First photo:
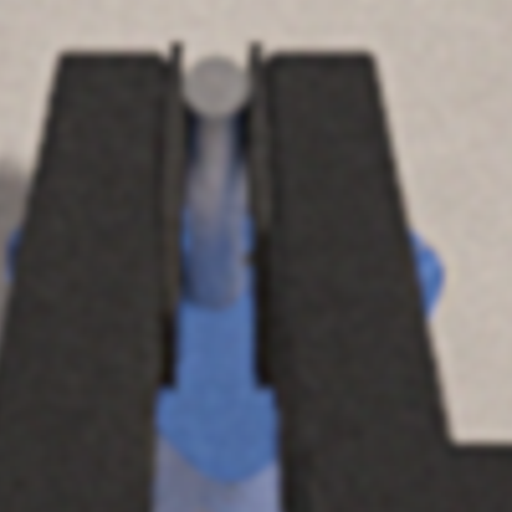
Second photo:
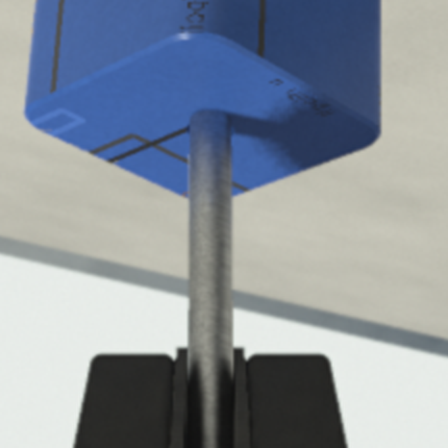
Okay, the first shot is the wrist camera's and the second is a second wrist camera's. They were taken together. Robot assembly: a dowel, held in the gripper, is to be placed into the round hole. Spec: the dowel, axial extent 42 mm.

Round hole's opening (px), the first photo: (215, 259)
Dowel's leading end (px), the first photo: (216, 286)
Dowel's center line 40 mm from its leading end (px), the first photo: (216, 97)
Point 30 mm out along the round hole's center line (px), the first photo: (233, 104)
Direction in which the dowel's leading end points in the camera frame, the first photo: [0.00, 0.48, 0.88]
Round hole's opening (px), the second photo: (210, 130)
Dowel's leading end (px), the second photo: (210, 121)
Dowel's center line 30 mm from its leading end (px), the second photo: (210, 382)
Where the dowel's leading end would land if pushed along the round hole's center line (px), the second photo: (210, 118)
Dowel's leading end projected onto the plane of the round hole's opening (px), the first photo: (215, 287)

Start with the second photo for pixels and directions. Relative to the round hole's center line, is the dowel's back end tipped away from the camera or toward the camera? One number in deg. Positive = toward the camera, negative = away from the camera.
3

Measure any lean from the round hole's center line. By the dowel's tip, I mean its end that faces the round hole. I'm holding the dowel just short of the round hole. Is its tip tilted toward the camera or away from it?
Away from the camera.

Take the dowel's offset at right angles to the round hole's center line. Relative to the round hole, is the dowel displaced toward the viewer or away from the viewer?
Toward the viewer

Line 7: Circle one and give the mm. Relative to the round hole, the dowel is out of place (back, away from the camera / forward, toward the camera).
Forward, toward the camera, 2.6 mm

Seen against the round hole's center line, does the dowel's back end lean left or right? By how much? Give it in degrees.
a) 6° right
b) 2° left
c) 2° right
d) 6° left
c

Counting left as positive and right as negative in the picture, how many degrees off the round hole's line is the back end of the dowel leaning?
-2°

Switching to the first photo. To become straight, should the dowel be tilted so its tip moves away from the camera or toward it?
It should be tilted so its tip moves toward the camera.

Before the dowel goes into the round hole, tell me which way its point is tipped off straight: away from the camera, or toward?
Away
